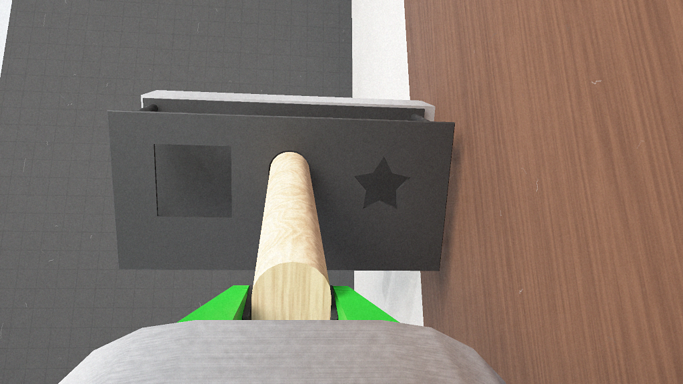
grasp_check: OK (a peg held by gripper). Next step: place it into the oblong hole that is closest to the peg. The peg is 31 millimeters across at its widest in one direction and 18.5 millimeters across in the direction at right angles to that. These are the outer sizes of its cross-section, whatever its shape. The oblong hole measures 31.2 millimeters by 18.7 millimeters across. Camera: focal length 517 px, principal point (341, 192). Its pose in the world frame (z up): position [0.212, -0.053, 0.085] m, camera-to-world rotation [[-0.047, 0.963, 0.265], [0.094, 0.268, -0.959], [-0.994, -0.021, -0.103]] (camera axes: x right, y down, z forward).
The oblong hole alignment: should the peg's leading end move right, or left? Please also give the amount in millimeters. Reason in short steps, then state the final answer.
Tip at (289, 183), oblong hole at (289, 183)
Gap along the axis ≈ 0.2 mm
Pushed straight in, it lands at (289, 183)
Its miss has a component of 0.0 px left
Scale that way ≈ 2.11 px/mm
Offset = 0.0 / 2.11 = 0.0 mm
Answer: 0.0 mm
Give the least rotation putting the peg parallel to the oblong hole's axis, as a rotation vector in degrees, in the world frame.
[0, 0, 0]
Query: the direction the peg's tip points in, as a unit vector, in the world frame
[0.00, -1.00, 0.01]
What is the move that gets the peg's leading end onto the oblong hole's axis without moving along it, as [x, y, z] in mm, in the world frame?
[0.0, 0.0, 0.0]
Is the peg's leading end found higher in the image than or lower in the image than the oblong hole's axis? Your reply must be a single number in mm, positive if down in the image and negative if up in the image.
0.0
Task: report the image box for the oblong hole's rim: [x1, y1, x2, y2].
[269, 152, 309, 214]
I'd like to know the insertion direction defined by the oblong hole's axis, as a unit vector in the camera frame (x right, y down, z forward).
[-0.09, -0.27, 0.96]
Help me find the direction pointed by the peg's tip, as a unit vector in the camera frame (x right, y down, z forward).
[-0.10, -0.27, 0.96]
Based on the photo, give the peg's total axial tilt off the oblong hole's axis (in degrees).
0°
